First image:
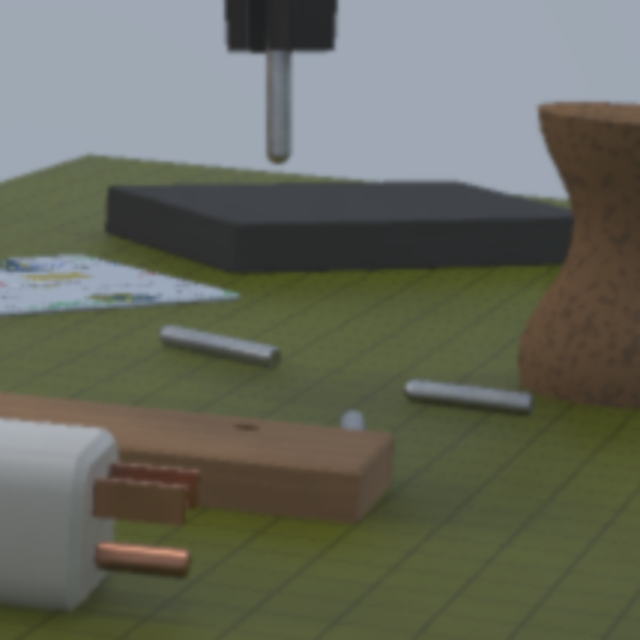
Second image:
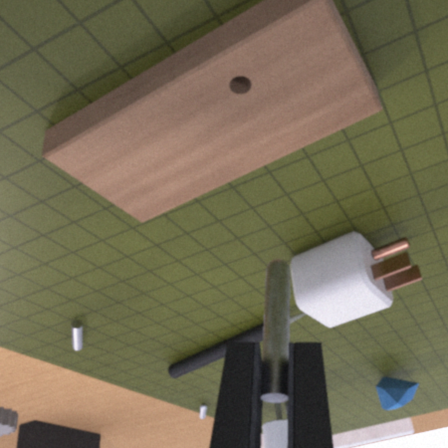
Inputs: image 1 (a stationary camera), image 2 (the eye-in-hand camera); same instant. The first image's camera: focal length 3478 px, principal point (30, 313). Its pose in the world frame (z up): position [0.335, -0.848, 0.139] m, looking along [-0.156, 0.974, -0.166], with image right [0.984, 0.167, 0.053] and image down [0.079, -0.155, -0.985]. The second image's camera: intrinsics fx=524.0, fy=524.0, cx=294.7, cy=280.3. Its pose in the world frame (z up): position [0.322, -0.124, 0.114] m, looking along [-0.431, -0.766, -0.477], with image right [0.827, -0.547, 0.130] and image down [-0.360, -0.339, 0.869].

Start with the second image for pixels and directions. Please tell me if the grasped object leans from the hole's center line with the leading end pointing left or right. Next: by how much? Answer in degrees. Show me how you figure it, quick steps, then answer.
Leading end at (278, 261)
20 mm back along its center line: (275, 354)
If it were straight, that would be at (291, 356)
The difference has a component of 15.0 px left
At about 5.62 px/mm, that's 15.0 / 5.62 = 2.7 mm
Its tail end leans asin(2.7 / 20) = 8° that way, so its leading end points right
=> Right, 8°

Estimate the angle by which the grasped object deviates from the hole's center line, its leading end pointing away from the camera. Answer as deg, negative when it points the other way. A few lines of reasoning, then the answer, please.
If it were straight, the grasped object would be seen about 59° from end-on
It's seen about 56° from end-on
Its tail end leans 59 - 56 = 3° toward the camera, so its leading end points away from the camera
=> 3
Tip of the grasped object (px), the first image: (278, 164)
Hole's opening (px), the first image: (246, 427)
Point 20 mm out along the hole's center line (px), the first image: (253, 324)
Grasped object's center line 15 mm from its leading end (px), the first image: (278, 84)
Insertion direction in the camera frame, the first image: [-0.05, 0.98, 0.17]
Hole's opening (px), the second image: (240, 85)
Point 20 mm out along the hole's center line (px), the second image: (247, 146)
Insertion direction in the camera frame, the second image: [-0.13, -0.87, 0.48]
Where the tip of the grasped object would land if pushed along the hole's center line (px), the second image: (254, 83)
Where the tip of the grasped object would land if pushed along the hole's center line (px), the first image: (261, 430)
